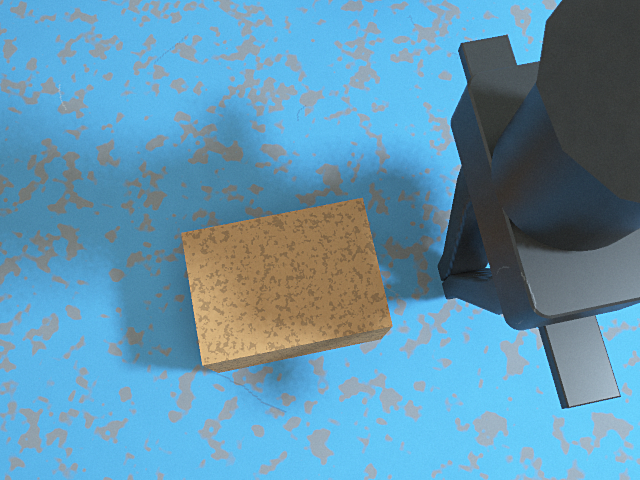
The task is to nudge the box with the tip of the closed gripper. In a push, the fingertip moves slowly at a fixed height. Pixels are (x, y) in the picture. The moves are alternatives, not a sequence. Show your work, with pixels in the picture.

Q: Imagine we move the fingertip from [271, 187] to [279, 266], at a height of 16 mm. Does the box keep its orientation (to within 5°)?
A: Center of mass: [287, 289]
Looking along the push, its line passes 3 mm right of the center of mass.
That leaves almost no lever to turn it.
Answer: Yes.

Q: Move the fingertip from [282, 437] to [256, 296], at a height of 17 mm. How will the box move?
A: Center of mass: [287, 289]
Looking along the push, its line passes 15 mm left of the center of mass.
Pushing on the left turns it clockwise.
Answer: It slides, and turns clockwise by about 25° (seen from above).

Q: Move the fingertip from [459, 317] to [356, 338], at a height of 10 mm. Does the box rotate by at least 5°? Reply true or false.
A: Center of mass: [287, 289]
Looking along the push, its line passes 27 mm left of the center of mass.
Pushing on the left turns it clockwise.
Answer: true

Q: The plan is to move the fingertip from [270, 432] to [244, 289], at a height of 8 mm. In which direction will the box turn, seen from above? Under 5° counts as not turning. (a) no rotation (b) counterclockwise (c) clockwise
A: Center of mass: [287, 289]
Looking along the push, its line passes 21 mm left of the center of mass.
Pushing on the left turns it clockwise.
Answer: c

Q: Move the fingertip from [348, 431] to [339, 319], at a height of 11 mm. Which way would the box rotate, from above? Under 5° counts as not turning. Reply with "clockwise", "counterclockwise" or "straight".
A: Center of mass: [287, 289]
Looking along the push, its line passes 24 mm right of the center of mass.
Pushing on the right turns it counterclockwise.
Answer: counterclockwise

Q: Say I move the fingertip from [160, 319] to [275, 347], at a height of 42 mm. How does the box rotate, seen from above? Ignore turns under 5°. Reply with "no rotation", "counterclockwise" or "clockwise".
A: Center of mass: [287, 289]
Looking along the push, its line passes 29 mm right of the center of mass.
Pushing on the right turns it counterclockwise.
Answer: counterclockwise
